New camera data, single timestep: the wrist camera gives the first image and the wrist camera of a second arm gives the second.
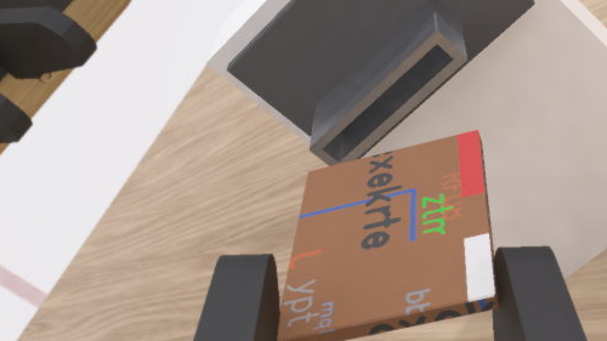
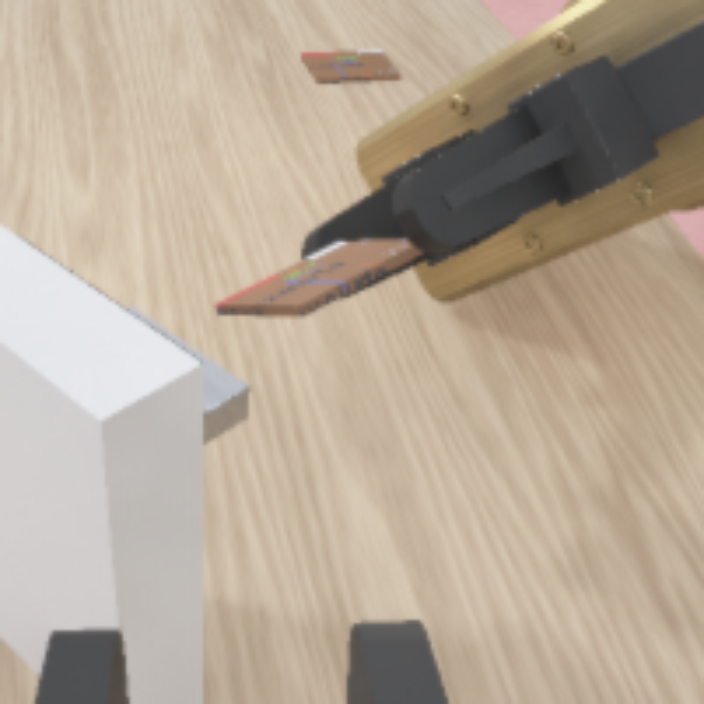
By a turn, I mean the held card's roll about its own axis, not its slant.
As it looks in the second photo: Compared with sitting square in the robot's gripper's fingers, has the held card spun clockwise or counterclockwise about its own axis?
Clockwise

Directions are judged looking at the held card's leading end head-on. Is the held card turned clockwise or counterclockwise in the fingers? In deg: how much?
16.9 degrees clockwise

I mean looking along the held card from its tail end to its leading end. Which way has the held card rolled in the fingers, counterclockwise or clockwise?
Counterclockwise

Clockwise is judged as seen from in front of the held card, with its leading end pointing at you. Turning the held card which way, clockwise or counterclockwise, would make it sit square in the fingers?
Counterclockwise

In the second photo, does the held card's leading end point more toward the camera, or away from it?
Toward
